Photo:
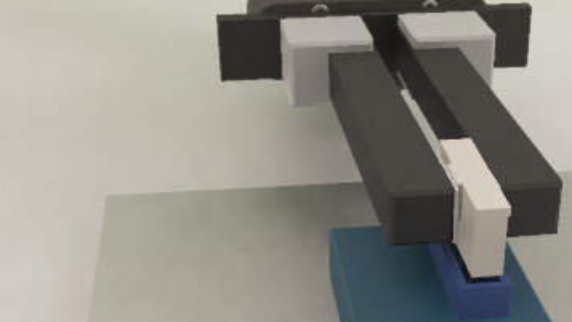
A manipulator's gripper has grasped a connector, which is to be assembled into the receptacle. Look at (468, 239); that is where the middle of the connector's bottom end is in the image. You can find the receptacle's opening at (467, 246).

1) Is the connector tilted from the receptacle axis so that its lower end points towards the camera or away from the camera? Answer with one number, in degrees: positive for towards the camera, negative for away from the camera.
-2

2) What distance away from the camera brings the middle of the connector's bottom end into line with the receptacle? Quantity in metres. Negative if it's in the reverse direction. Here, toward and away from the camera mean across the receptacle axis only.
+0.0002

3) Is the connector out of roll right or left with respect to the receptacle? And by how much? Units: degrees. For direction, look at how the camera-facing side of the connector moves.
Right, 1°

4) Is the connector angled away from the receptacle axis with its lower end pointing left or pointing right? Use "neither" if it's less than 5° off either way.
neither

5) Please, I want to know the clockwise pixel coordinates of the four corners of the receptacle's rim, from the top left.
(436, 215), (467, 213), (501, 281), (466, 283)

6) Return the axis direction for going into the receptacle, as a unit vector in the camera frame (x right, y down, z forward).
[-0.01, 0.86, 0.52]

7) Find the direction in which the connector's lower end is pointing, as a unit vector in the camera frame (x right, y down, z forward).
[-0.01, 0.83, 0.55]

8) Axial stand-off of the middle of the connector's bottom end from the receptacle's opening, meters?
0.0019 m

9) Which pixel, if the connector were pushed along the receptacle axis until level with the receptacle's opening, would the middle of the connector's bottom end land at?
(468, 247)

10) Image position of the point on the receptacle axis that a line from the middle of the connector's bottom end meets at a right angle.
(467, 239)
